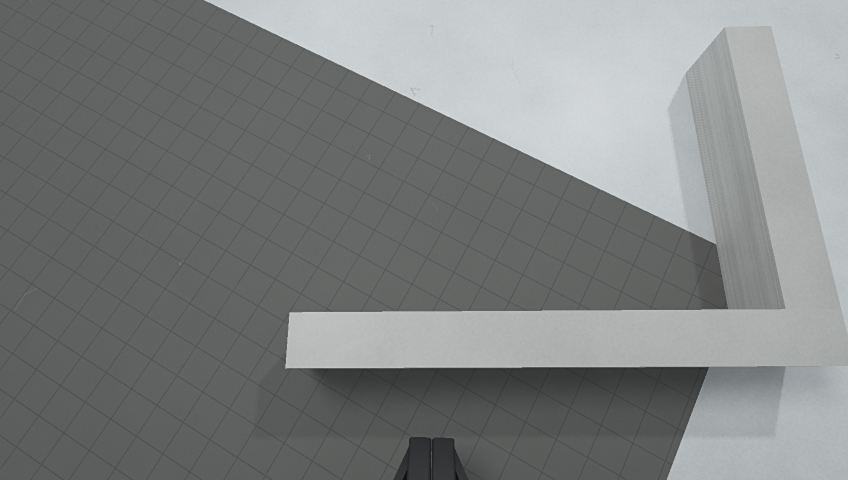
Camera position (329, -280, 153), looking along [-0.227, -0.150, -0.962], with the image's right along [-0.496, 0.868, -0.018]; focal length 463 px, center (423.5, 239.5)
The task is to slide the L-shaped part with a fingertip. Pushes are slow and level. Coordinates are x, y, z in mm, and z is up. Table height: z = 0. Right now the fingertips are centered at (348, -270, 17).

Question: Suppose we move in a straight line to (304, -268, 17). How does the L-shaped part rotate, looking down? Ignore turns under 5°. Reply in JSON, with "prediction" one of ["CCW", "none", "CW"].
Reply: {"prediction": "CW"}

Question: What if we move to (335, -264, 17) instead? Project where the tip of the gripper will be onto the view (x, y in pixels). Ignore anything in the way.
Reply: (473, 421)

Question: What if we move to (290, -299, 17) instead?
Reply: (441, 225)

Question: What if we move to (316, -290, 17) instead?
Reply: (425, 315)

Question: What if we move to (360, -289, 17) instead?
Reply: (347, 456)
